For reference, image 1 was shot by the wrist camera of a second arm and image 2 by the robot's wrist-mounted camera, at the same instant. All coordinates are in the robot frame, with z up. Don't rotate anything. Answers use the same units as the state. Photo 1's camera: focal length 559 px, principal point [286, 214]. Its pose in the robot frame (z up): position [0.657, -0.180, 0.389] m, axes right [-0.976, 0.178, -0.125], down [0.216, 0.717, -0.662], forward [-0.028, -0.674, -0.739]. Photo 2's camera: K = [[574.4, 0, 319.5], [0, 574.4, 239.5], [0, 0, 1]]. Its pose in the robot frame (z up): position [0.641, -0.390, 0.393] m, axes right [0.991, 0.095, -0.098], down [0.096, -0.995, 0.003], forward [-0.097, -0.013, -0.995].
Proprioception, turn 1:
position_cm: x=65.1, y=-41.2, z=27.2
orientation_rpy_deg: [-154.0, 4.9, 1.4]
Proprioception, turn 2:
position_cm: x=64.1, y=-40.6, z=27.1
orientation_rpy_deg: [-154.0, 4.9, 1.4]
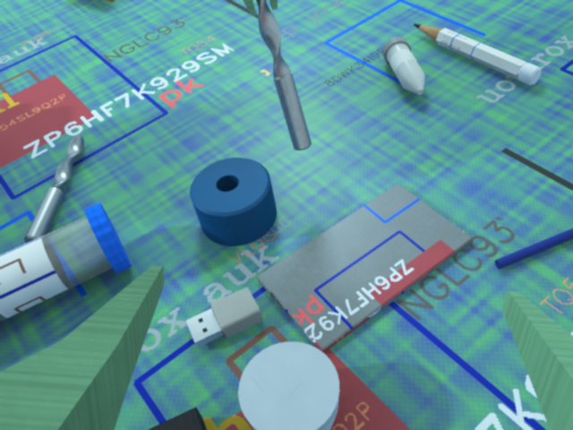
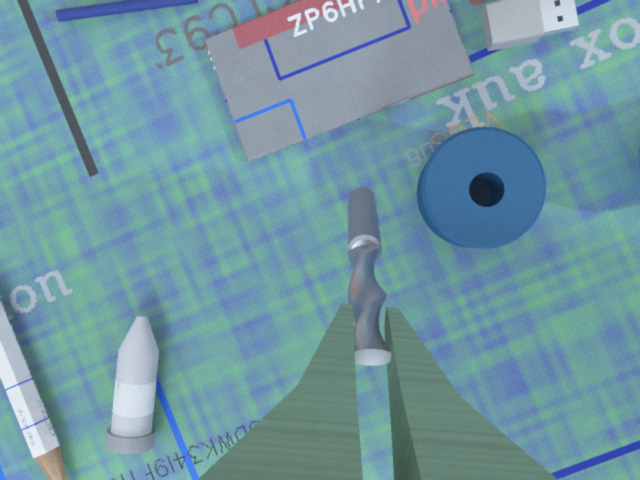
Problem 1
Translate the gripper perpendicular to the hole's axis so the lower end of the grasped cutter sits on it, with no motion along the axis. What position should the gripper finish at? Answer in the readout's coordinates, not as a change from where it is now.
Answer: x=67.9, y=-39.9, z=27.1

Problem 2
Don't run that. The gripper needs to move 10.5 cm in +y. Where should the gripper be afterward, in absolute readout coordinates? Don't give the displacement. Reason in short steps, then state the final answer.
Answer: Now at x=64.1, y=-40.6, z=27.1
Move by x=0.0, y=10.5, z=0.0
x: 64.1 + 0.0 = 64.1
y: -40.6 + 10.5 = -30.1
z: 27.1 + 0.0 = 27.1
Final answer: x=64.1, y=-30.1, z=27.1
